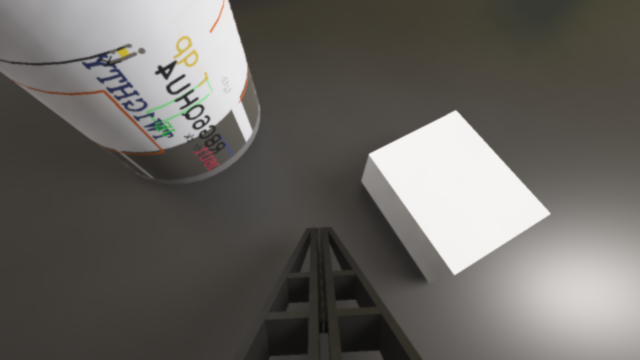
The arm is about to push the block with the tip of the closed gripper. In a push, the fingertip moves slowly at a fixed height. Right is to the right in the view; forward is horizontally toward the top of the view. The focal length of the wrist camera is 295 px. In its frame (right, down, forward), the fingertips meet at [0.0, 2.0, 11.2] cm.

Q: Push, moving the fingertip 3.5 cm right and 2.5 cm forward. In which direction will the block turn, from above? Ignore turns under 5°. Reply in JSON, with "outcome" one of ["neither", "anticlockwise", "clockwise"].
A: {"outcome": "clockwise"}
